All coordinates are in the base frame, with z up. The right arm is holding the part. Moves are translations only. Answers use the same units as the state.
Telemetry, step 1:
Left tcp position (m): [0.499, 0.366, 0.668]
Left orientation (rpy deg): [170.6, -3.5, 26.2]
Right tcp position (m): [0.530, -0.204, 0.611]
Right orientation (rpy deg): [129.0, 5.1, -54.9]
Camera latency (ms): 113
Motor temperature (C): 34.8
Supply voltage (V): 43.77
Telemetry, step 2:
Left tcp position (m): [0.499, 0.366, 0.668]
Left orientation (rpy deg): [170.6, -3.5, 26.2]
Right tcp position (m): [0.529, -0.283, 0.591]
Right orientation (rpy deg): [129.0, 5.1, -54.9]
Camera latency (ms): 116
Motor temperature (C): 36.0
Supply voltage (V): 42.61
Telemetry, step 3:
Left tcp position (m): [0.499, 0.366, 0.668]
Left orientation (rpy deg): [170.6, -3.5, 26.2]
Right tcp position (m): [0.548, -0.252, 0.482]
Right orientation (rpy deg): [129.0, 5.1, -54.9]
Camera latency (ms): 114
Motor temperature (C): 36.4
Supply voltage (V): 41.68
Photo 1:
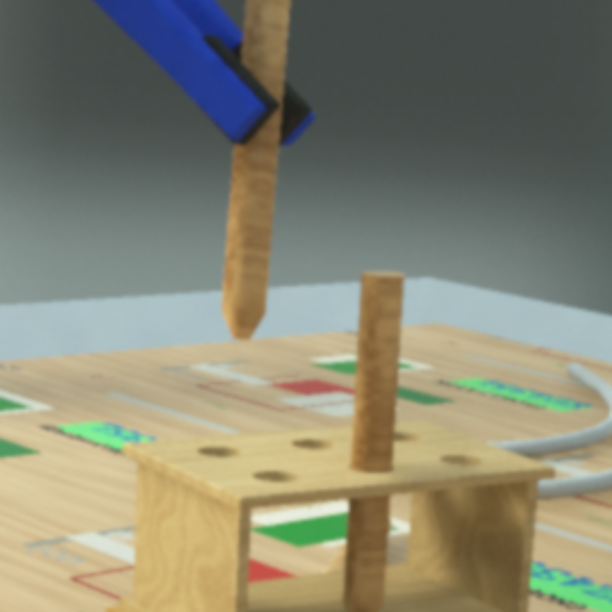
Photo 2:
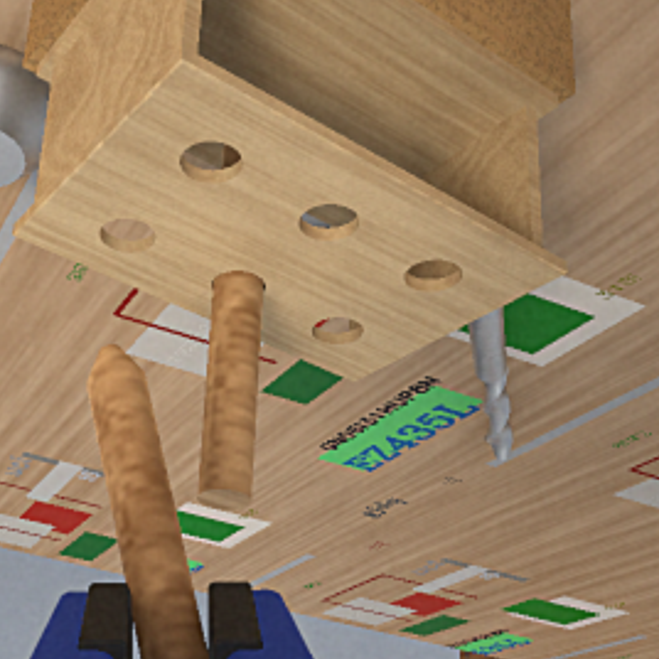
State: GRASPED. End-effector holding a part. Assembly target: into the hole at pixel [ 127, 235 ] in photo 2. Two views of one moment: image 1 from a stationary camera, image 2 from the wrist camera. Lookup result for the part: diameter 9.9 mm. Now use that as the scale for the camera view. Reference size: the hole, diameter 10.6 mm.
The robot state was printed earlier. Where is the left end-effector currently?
[0.499, 0.366, 0.668]
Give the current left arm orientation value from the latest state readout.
[170.6, -3.5, 26.2]
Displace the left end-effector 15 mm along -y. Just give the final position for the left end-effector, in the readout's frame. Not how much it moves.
[0.499, 0.351, 0.668]
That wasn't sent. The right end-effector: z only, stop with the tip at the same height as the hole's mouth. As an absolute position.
[0.548, -0.252, 0.452]
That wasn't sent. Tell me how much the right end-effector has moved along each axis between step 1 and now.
[0.018, -0.048, -0.129]
